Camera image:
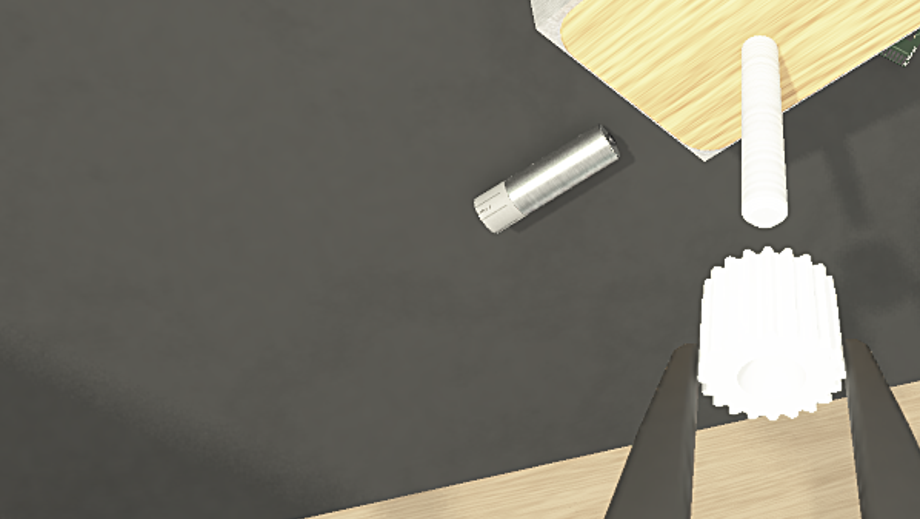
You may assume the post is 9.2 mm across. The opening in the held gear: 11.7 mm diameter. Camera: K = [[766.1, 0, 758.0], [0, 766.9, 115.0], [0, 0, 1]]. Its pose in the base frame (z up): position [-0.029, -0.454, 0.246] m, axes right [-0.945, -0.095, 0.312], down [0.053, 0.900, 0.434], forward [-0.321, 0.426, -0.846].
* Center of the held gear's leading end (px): [769, 293]
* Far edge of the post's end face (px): [765, 227]
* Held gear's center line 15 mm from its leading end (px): [771, 362]
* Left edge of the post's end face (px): [749, 218]
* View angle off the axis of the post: 50°
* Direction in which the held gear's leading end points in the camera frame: [-0.01, -0.59, 0.81]
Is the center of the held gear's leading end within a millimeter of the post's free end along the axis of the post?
No
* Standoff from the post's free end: 15.8 mm
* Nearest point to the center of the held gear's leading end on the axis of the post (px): [767, 284]
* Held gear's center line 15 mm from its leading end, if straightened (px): [771, 367]
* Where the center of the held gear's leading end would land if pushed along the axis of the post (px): [766, 227]
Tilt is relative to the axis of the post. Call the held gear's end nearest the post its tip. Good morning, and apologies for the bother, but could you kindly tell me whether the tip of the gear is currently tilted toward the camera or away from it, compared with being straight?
Away
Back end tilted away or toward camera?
toward
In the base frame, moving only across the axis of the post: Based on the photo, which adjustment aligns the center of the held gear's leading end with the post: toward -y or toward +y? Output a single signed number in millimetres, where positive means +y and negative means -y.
-2.8
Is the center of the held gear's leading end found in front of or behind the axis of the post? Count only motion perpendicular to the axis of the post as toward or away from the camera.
Behind
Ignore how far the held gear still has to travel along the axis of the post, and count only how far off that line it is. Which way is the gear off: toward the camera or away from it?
Away from the camera, 3.0 mm.
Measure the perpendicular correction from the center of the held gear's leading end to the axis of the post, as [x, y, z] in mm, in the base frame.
[0.9, -2.8, 0.6]
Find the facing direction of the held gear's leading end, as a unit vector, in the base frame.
[-0.28, -0.18, -0.94]
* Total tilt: 6°
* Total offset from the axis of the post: 3.0 mm
